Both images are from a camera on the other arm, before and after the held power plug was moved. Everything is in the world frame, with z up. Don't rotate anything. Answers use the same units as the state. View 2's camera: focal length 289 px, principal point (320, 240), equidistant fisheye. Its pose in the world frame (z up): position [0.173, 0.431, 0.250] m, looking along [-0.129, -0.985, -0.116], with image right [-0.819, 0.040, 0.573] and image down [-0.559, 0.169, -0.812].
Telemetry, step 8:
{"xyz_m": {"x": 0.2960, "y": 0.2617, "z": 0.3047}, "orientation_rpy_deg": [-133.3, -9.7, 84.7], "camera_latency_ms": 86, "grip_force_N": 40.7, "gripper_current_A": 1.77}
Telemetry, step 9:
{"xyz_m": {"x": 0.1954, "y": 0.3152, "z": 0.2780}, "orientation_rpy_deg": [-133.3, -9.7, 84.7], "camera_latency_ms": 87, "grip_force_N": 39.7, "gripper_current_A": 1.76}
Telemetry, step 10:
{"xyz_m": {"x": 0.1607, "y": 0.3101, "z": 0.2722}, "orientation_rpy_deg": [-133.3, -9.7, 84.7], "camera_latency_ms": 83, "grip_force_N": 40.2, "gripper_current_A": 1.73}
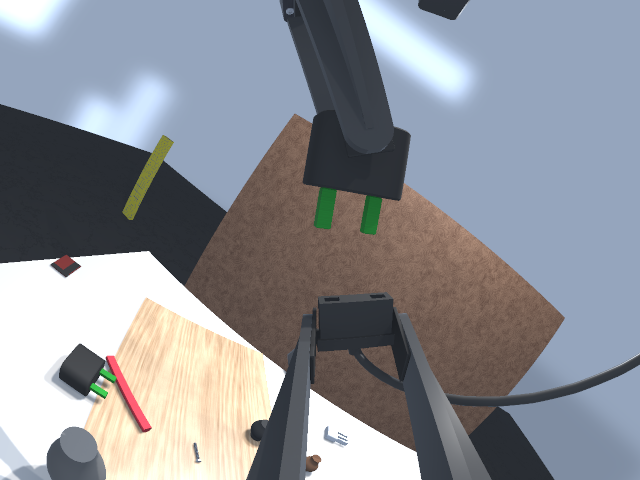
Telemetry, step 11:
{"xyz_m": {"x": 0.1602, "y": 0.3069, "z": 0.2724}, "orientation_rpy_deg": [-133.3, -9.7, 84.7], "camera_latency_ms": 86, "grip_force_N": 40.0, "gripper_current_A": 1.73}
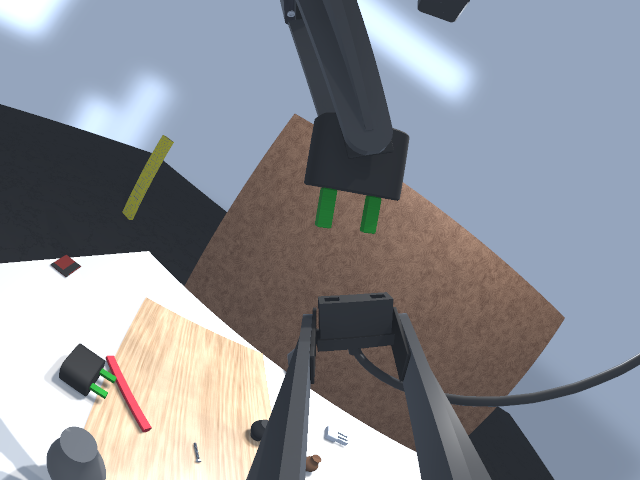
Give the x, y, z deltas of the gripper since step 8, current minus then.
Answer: {"x": -0.1358, "y": 0.0452, "z": -0.0323}
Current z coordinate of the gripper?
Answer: 0.2724 m
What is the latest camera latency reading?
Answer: 86 ms
